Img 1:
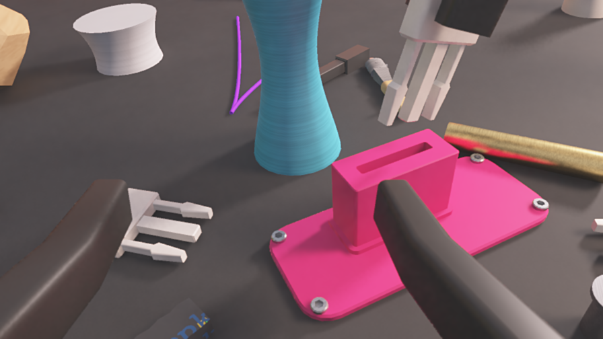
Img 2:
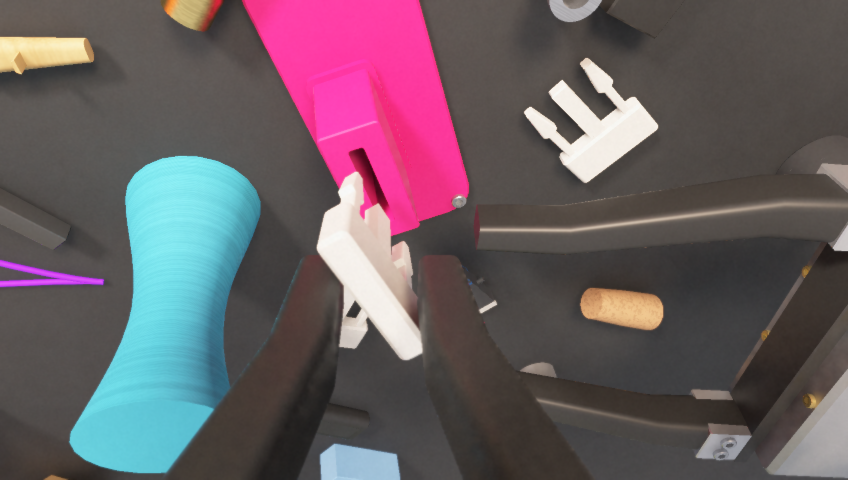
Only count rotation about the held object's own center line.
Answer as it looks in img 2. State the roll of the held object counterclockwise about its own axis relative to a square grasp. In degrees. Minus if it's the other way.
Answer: 32
